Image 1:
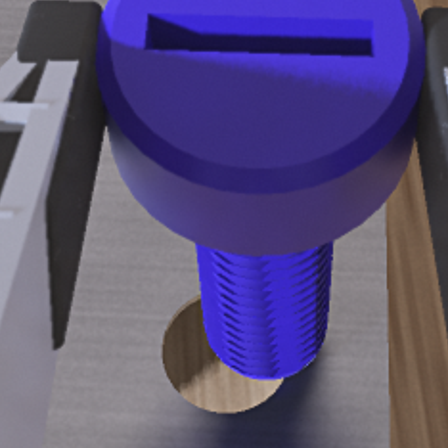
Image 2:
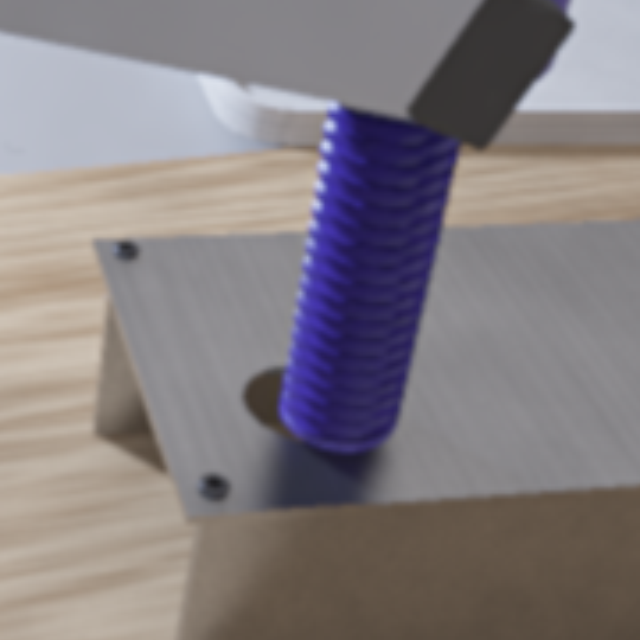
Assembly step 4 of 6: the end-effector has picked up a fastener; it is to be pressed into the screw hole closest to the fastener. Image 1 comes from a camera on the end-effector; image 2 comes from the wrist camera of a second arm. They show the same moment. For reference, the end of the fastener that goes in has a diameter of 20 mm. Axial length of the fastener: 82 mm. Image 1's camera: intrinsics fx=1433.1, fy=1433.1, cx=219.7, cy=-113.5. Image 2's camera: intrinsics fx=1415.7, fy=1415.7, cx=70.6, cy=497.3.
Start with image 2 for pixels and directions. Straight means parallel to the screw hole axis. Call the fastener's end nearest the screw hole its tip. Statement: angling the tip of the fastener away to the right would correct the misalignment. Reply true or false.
false

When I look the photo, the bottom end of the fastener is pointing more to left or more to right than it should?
right

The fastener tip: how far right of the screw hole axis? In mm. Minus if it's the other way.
6

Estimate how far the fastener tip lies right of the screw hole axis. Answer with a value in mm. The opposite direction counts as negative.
6

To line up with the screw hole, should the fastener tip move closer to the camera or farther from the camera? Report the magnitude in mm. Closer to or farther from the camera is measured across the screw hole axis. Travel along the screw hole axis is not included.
4 mm farther

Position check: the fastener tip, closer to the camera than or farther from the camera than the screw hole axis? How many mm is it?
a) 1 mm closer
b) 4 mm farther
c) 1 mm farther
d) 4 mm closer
d
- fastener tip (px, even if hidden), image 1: (266, 321)
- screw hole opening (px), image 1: (226, 349)
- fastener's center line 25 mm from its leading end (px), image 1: (264, 253)
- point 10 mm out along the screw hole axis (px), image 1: (225, 321)
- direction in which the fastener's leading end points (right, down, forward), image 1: [0.04, 0.63, 0.77]
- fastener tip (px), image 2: (338, 415)
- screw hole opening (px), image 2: (302, 402)
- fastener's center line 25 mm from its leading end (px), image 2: (363, 288)
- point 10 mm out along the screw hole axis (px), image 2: (313, 355)
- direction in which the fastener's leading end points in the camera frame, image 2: [-0.02, 0.74, 0.67]
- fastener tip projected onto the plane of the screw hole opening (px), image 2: (336, 424)
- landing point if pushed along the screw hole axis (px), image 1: (266, 326)

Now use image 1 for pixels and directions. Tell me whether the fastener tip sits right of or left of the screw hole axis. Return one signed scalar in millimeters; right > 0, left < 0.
6

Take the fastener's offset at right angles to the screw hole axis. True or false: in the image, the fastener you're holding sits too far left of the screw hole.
False
